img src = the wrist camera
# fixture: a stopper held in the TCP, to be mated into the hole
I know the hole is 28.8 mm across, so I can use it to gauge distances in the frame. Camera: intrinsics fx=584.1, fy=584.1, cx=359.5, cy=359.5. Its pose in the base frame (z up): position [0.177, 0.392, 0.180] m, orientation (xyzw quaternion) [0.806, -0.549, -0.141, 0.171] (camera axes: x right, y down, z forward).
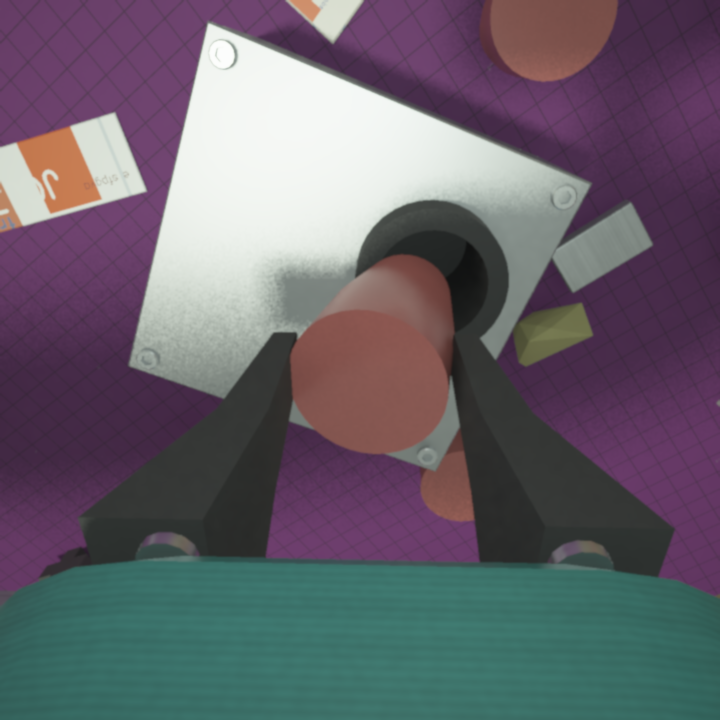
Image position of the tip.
[404, 298]

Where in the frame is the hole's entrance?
[431, 286]

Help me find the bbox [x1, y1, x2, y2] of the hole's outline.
[374, 230, 488, 338]

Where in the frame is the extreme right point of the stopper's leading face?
[450, 294]

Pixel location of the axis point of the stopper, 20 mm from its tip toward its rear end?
[390, 330]

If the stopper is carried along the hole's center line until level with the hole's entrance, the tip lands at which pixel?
[404, 294]

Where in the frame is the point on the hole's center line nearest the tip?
[432, 291]

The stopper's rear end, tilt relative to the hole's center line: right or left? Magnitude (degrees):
11° left

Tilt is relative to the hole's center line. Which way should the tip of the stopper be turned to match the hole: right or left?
Left

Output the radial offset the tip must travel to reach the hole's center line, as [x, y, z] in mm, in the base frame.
[4.3, -5.5, 0.0]

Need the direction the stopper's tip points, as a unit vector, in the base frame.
[0.10, -0.16, -0.98]

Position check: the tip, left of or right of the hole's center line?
left

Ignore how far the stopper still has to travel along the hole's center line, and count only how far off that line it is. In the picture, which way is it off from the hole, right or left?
left

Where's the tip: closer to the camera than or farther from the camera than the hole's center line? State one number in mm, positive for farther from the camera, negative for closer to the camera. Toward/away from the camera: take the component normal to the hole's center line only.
0.8

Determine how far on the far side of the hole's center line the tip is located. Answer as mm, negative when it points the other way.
0.8

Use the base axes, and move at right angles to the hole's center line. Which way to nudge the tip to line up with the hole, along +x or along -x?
+x

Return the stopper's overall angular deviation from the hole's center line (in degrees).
11
